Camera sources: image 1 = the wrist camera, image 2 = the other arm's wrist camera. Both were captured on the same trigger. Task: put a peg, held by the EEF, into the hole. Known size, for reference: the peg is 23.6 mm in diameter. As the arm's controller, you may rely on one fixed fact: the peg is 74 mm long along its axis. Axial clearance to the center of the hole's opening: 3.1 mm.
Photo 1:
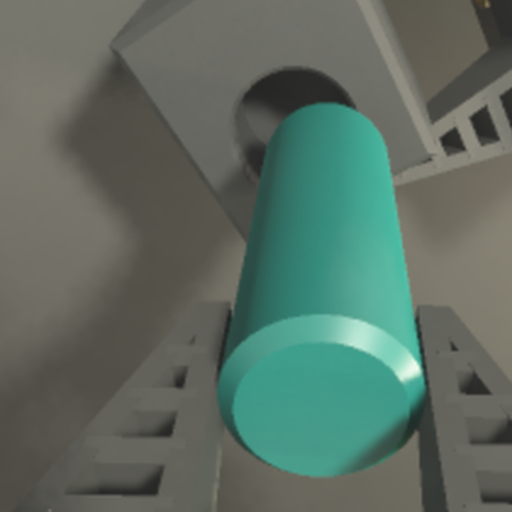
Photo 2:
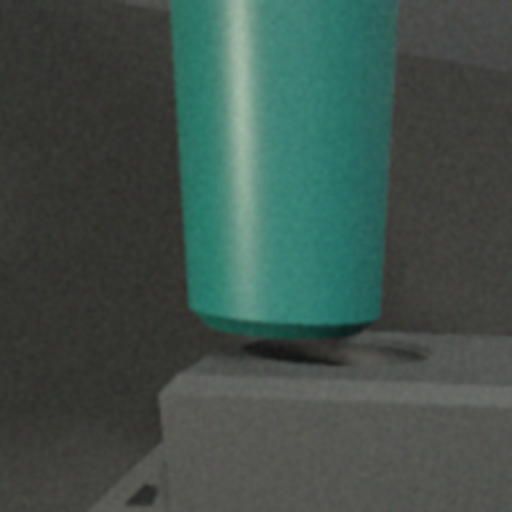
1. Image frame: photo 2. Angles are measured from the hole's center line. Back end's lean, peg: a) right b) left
a
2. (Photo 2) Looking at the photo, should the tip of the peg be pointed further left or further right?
It should be pointed further right.
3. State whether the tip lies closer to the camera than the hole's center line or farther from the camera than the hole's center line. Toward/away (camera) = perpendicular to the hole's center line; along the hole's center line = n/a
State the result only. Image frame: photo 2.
closer
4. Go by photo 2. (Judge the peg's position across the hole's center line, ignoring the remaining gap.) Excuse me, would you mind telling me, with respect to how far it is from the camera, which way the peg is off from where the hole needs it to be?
Too near the camera
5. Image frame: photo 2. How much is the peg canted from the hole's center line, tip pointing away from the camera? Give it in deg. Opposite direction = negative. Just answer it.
1.3
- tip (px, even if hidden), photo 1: (326, 164)
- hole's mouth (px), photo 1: (295, 137)
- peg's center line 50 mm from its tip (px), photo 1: (323, 301)
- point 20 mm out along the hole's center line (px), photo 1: (290, 182)
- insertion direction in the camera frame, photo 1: [0.02, -0.68, 0.74]
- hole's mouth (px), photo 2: (338, 349)
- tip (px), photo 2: (286, 326)
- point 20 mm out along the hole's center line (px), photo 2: (339, 177)
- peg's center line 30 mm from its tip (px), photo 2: (286, 31)
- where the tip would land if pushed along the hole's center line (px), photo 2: (287, 351)
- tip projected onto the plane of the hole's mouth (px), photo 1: (326, 158)
